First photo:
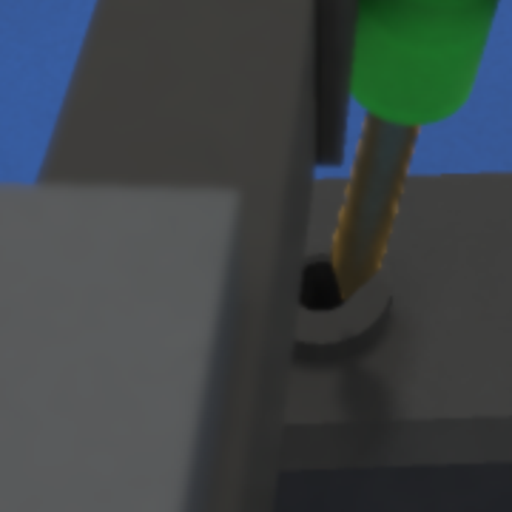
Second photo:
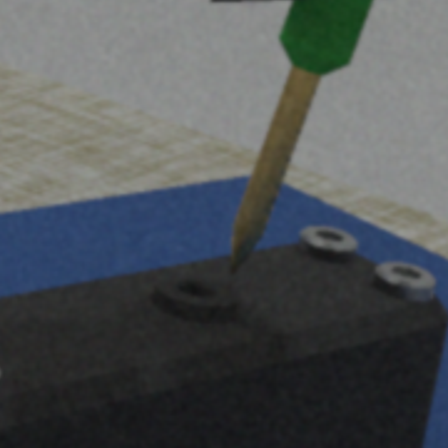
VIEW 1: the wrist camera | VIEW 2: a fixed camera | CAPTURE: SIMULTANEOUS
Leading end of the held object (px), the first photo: (345, 296)
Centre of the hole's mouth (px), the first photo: (321, 283)
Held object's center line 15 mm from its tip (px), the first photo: (381, 164)
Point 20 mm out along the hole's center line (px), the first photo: (313, 83)
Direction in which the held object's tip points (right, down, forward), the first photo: [-0.14, 0.70, 0.70]
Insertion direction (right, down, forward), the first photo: [0.01, 0.76, 0.65]
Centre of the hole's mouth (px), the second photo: (197, 288)
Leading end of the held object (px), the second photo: (231, 273)
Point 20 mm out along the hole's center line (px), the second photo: (231, 105)
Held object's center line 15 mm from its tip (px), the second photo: (281, 139)
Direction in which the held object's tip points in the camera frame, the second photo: [-0.32, 0.93, 0.18]
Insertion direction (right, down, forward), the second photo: [-0.15, 0.96, 0.23]
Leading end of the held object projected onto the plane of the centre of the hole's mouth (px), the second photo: (227, 297)
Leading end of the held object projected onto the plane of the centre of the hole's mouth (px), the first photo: (346, 320)
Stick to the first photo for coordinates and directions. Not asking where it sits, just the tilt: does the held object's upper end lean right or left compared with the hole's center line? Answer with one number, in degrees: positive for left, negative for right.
-8.8
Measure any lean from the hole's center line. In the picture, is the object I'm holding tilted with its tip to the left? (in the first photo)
Yes
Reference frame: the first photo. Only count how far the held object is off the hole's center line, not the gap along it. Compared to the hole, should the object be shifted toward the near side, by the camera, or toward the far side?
Toward the far side, 3 mm.
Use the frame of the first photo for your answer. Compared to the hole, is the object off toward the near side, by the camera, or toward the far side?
Toward the near side, 3 mm.
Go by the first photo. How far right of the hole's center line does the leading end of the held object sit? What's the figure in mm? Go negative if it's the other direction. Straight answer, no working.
2
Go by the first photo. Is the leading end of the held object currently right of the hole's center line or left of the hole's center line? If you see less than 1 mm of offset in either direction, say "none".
Right
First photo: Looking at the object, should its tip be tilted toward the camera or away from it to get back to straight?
toward
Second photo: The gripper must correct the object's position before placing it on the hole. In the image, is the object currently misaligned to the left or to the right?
To the right
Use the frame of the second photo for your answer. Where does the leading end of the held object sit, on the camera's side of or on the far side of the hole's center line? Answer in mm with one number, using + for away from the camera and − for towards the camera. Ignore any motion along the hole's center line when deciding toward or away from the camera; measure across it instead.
-1
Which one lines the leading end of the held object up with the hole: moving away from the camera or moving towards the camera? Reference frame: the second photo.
Away
